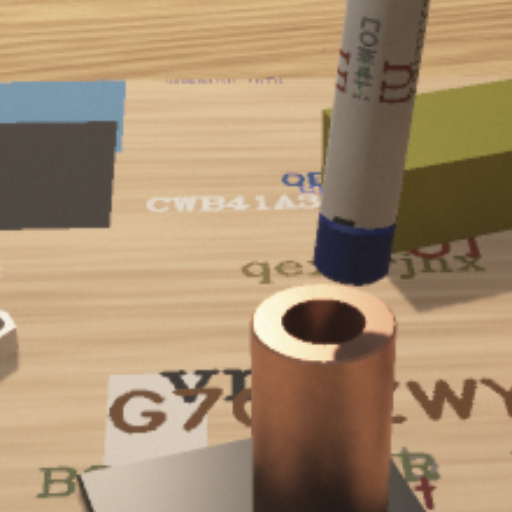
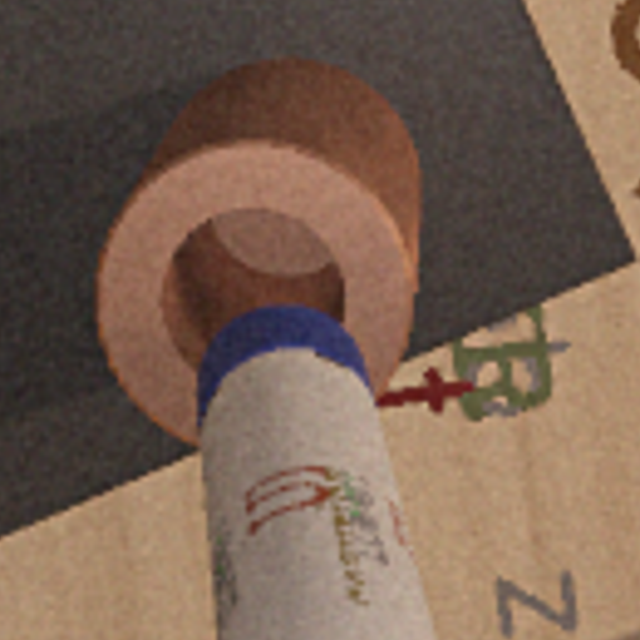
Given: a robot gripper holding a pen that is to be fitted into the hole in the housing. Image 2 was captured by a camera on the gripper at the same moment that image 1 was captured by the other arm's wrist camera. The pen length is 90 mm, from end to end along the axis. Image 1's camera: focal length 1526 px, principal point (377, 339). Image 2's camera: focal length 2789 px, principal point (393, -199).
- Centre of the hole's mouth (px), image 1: (323, 321)
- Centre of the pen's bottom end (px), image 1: (349, 272)
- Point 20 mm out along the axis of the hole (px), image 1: (325, 196)
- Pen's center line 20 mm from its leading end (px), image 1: (368, 137)
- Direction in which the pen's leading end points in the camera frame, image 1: [-0.14, 0.89, 0.44]
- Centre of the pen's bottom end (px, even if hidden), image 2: (280, 381)
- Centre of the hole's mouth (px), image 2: (253, 300)
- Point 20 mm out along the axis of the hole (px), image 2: (226, 382)
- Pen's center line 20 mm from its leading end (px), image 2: (303, 512)
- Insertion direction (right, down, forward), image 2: [0.03, -0.06, 1.00]
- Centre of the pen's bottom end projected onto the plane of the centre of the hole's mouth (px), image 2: (287, 353)
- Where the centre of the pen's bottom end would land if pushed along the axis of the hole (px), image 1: (348, 313)
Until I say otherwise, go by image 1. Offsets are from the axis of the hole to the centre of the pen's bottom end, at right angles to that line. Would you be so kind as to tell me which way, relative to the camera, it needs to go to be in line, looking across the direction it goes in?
Toward the camera
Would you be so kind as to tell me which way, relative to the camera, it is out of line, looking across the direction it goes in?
Away from the camera
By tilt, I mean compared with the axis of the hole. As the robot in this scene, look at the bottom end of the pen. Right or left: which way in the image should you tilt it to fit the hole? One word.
right
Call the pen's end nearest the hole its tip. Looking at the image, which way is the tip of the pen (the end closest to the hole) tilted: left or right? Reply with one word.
left
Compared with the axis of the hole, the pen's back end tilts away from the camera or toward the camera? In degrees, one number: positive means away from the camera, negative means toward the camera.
+7.1
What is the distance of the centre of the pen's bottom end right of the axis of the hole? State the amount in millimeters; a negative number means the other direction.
+3.5
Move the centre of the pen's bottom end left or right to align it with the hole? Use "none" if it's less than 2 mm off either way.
Left
